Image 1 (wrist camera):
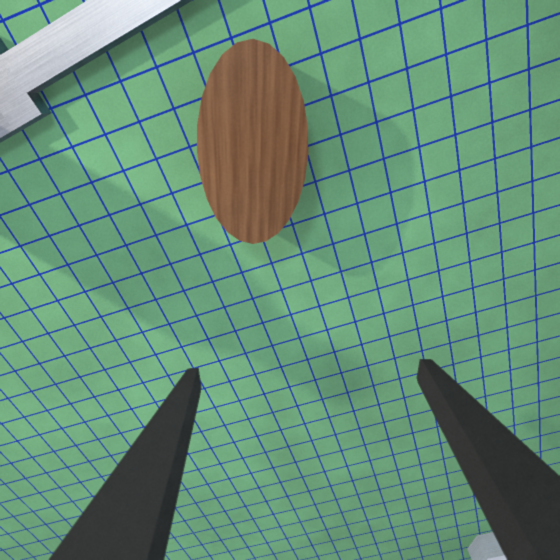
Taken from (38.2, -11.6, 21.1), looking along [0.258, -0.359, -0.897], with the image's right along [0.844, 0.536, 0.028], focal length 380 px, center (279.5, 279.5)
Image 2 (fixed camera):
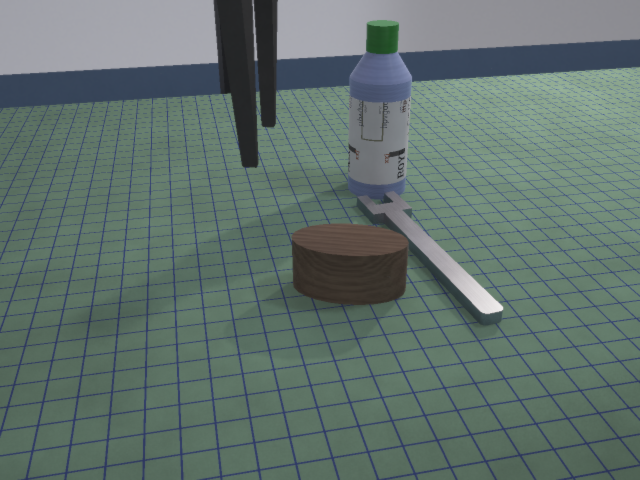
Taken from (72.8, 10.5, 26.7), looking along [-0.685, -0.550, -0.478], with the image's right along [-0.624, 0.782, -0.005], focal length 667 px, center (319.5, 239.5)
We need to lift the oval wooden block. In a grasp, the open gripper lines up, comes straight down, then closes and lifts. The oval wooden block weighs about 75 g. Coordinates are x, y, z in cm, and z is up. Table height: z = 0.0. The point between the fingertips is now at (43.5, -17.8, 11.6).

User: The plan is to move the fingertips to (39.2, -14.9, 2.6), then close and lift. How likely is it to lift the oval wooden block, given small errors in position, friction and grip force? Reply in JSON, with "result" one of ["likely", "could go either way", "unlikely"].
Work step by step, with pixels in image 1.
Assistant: Open fingertips: (176, 173) and (323, 168)
Their height above the table: 2.6 cm
Way in: clear.
The fingers overlap it by 1.4 cm from their tips.
Width at the pads: 4.6 cm
Once gripped, the pads press on it about 5° from head-on.
Weight: about 75 g
Center of mass: (254, 147), 1.0 cm horizontally from the middle of where it's gripped
The pads can hold that.
Answer: {"result": "likely"}

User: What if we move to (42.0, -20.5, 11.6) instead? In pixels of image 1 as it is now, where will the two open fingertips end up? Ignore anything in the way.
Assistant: (121, 412) and (330, 403)

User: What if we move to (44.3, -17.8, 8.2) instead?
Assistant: (230, 328) and (402, 322)

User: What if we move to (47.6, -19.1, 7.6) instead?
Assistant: (281, 374) and (434, 368)

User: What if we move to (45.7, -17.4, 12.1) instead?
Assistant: (263, 407) and (482, 399)

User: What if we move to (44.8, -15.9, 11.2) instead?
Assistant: (265, 346) and (482, 338)

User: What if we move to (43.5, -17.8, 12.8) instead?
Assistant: (193, 405) and (432, 395)

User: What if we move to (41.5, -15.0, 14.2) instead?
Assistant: (155, 333) and (474, 321)

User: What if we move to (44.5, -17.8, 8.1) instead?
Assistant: (234, 329) and (405, 322)
